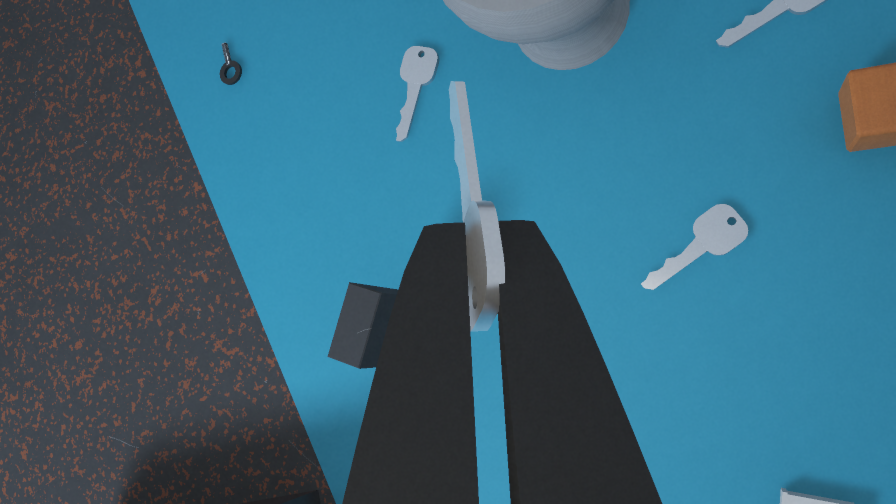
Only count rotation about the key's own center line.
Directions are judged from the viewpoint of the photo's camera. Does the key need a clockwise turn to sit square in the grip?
no
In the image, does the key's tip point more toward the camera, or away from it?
away
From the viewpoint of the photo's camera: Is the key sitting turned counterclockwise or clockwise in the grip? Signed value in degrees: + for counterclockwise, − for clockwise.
-12
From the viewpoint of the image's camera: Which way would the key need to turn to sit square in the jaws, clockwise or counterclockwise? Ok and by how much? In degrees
counterclockwise, 12°
